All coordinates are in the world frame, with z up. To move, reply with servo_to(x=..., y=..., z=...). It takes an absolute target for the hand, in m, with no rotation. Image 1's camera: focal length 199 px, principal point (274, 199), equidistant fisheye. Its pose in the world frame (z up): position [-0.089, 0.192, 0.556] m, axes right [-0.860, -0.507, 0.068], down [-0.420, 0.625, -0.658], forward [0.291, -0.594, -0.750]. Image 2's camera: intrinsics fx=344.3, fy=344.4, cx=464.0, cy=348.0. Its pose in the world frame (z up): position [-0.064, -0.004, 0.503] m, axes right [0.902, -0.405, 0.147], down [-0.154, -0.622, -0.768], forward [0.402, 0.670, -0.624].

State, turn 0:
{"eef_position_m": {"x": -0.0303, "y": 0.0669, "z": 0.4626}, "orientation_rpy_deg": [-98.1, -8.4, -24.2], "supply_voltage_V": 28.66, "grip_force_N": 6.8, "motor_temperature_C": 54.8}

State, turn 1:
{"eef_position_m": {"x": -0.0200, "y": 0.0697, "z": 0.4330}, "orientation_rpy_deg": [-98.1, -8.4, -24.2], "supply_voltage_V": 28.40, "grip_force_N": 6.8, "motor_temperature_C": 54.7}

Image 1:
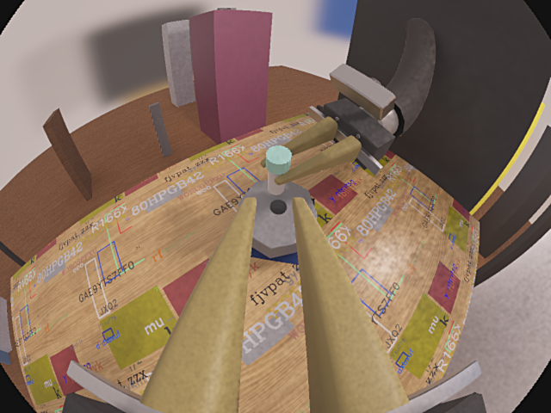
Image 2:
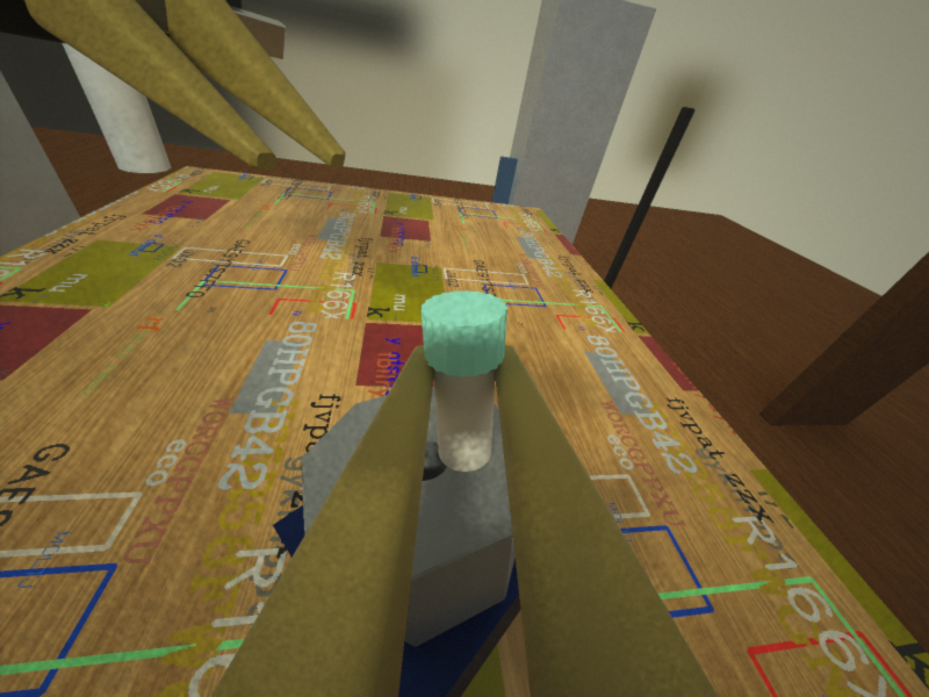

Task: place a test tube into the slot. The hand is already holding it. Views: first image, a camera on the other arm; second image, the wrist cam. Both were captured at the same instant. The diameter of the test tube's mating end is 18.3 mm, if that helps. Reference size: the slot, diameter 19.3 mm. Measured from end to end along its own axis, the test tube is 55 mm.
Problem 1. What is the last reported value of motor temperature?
54.7 C
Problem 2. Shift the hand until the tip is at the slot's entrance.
servo_to(x=-0.0304, y=0.0799, z=0.4184)
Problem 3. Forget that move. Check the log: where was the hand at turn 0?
{"x": -0.0303, "y": 0.0669, "z": 0.4626}
